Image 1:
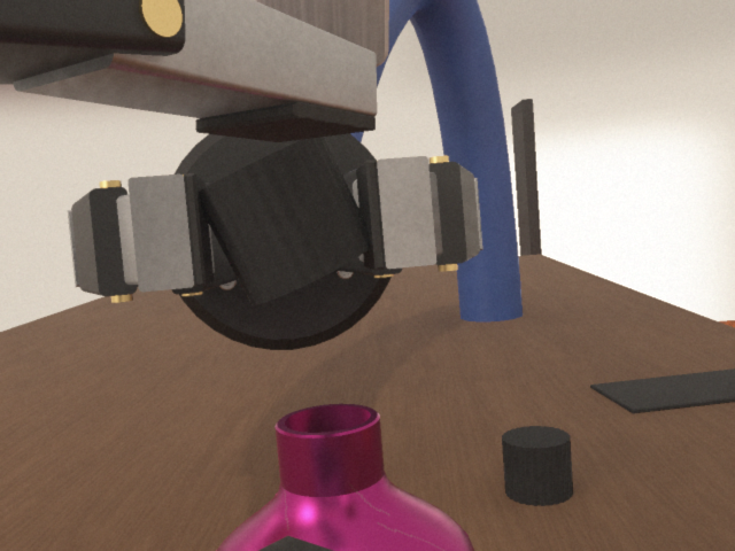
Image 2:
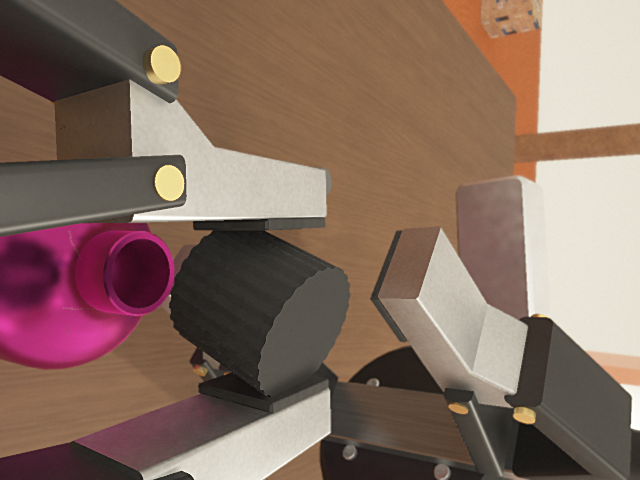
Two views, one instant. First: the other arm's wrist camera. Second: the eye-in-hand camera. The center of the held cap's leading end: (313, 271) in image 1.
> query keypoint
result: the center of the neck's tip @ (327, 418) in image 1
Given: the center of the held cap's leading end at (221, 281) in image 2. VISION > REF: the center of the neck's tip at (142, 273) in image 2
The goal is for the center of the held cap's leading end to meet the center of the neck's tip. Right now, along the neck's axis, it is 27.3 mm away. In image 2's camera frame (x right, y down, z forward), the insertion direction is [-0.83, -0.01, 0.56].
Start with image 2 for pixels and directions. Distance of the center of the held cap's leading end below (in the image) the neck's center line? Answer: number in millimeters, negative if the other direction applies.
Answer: +0.5
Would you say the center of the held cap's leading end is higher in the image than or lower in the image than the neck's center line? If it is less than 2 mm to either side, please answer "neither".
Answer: neither
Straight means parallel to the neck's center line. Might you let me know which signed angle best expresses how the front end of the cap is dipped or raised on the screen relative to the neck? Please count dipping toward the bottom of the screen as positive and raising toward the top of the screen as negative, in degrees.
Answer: -21°
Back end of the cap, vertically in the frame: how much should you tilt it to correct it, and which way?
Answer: 21°, up
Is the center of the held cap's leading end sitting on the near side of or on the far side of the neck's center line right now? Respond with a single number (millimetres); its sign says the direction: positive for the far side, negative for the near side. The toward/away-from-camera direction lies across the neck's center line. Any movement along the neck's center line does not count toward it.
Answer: -2.0
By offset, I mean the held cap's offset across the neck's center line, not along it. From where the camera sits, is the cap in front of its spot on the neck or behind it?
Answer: in front
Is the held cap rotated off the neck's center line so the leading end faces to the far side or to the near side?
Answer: Near side
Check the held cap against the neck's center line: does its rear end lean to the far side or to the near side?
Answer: Far side
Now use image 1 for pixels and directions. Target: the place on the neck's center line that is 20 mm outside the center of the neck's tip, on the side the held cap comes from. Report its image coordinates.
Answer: (318, 312)
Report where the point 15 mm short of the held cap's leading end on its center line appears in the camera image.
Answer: (276, 199)
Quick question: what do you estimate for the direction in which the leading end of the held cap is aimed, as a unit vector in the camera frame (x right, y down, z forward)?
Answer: [0.44, 0.89, 0.15]
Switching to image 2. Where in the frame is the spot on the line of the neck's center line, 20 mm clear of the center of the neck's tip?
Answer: (203, 277)
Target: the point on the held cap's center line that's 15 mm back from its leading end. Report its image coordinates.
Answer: (278, 315)
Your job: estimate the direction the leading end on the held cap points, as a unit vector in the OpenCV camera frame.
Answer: [-0.78, -0.38, 0.49]
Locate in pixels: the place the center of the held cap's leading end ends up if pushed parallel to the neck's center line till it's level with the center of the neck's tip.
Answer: (134, 275)
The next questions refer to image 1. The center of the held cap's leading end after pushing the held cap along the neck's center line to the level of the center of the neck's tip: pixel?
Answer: (325, 415)
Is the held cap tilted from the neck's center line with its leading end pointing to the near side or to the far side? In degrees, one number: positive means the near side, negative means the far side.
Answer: -2
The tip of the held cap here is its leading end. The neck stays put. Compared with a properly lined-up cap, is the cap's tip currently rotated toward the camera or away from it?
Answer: The tip is rotated 2° away from the camera.
